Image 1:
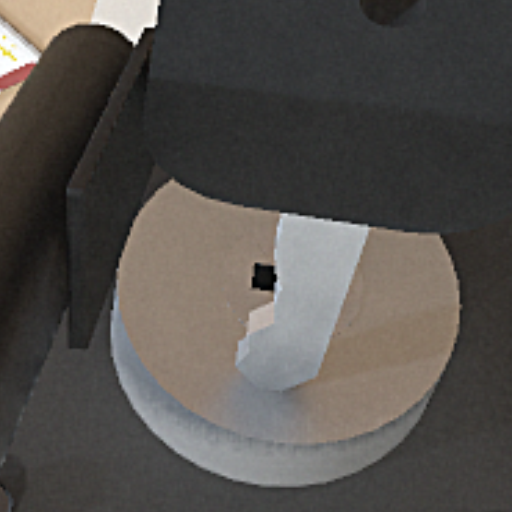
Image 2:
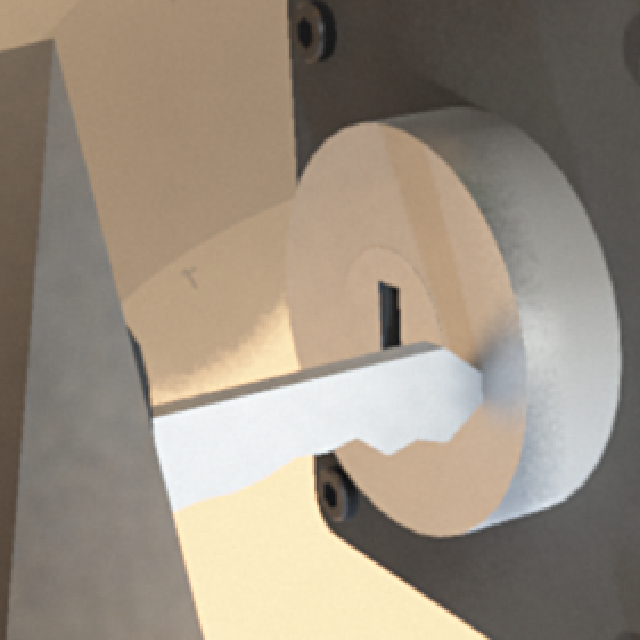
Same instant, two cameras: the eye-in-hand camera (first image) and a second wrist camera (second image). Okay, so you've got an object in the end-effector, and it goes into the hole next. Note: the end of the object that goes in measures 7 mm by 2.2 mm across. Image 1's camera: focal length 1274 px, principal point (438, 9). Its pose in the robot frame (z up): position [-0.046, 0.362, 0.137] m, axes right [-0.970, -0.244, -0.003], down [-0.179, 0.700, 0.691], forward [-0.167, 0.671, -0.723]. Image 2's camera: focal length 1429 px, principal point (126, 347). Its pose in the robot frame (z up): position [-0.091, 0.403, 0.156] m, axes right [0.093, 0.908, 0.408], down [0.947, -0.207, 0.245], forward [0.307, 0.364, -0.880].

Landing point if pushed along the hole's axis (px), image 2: (474, 382)
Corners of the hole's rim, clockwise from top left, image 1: (254, 262), (335, 274), (333, 300), (250, 288)

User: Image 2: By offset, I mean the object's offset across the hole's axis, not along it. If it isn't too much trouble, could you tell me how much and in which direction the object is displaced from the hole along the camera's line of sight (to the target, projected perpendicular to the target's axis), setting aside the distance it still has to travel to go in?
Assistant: 8.7 mm toward the camera

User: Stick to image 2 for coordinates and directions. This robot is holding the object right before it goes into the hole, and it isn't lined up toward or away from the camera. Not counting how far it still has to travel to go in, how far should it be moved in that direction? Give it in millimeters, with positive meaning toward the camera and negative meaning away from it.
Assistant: -8.7 mm
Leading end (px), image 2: (472, 383)
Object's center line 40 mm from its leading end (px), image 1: (371, 57)
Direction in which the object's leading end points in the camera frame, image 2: [0.91, -0.20, 0.36]

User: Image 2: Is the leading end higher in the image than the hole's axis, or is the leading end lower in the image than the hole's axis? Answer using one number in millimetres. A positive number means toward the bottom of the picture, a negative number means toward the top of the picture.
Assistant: 5.0

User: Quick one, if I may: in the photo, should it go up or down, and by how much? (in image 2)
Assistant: Up, 5.0 mm
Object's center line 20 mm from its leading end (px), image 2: (214, 449)
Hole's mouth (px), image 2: (391, 332)

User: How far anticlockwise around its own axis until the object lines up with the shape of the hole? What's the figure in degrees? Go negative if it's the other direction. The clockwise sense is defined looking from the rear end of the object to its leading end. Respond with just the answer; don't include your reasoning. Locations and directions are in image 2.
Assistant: 0.0
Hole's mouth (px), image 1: (293, 281)
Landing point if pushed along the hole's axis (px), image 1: (270, 379)
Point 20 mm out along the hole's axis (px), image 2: (150, 391)
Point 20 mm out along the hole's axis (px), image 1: (335, 143)
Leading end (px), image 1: (270, 378)

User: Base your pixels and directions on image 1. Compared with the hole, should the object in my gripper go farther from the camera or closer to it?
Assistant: It should go farther from the camera.

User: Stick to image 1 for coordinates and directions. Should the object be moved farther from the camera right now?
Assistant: Yes
